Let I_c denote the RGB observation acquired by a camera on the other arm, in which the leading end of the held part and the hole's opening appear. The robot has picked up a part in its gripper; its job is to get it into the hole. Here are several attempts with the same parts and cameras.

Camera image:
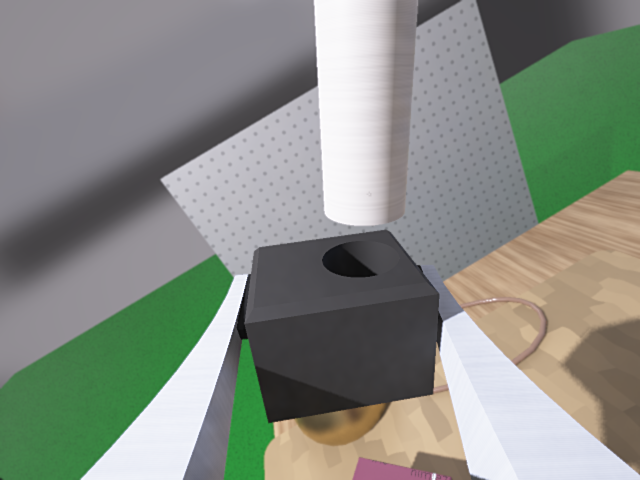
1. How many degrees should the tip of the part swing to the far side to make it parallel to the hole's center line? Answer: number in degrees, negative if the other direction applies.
-0.6

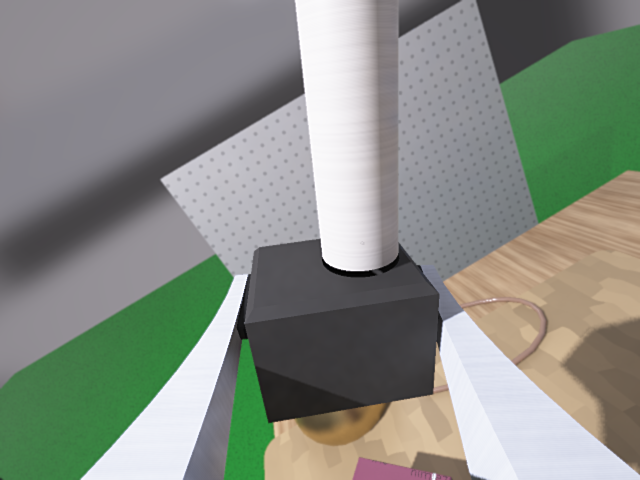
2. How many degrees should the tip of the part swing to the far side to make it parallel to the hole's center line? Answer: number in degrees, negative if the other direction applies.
0.0

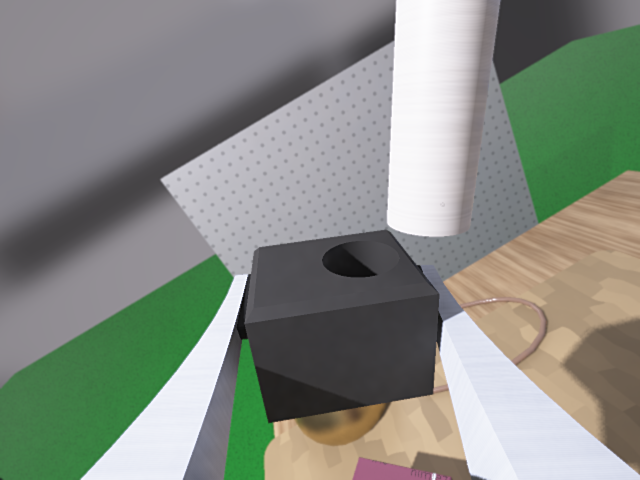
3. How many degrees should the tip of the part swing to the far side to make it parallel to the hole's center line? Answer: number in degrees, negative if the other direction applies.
5.0

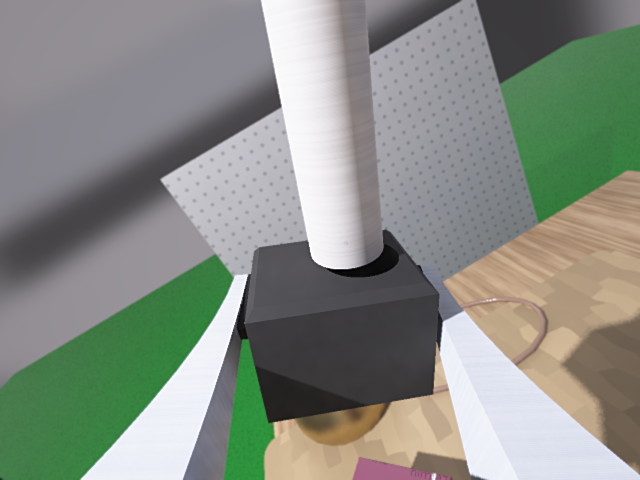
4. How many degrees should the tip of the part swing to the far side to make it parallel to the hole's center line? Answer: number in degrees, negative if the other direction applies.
-4.3

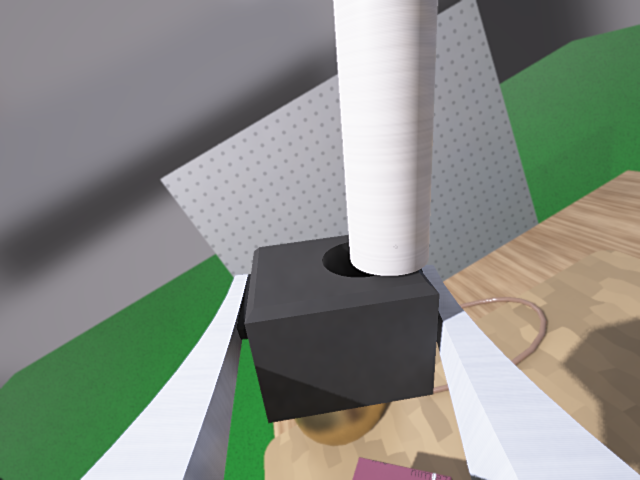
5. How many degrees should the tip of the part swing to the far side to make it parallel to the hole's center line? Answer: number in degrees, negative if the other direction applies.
1.9

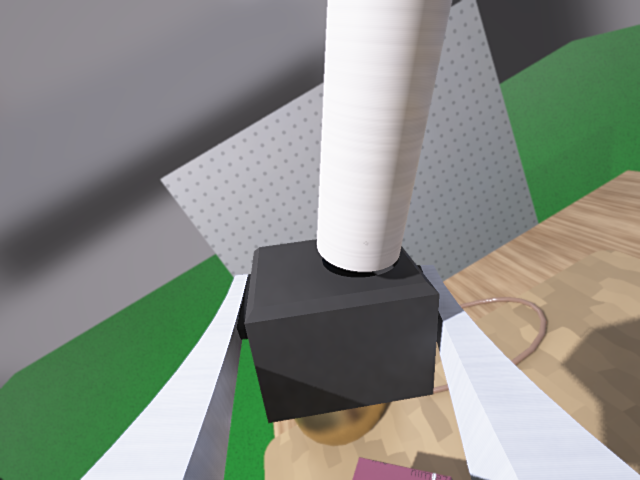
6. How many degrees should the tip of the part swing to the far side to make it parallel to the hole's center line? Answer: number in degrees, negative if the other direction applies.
-7.3

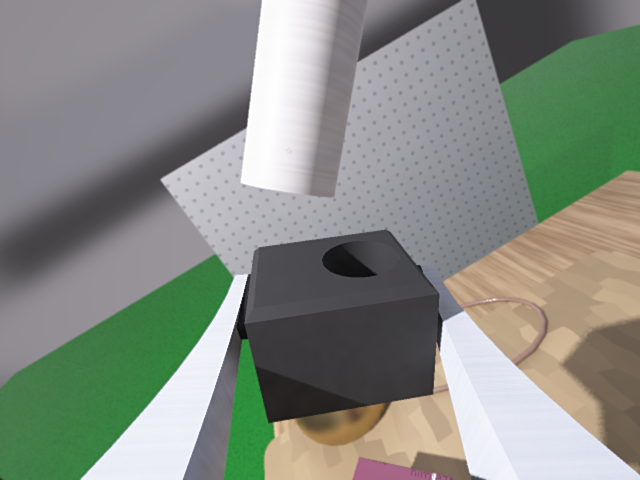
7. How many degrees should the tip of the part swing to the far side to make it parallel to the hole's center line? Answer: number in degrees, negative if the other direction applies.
14.5

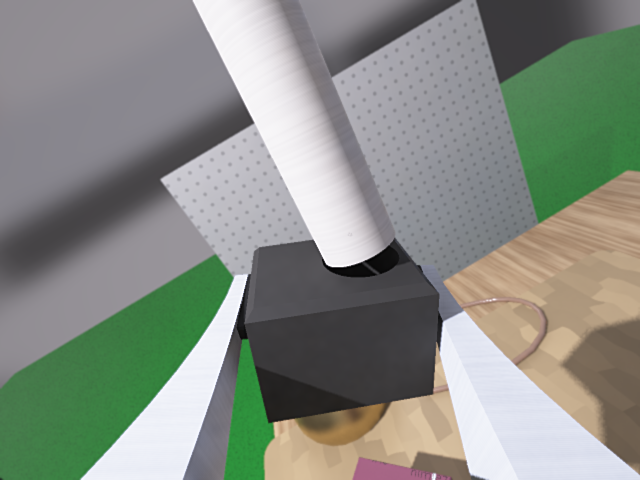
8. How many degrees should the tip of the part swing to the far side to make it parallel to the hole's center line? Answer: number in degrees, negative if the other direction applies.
3.1
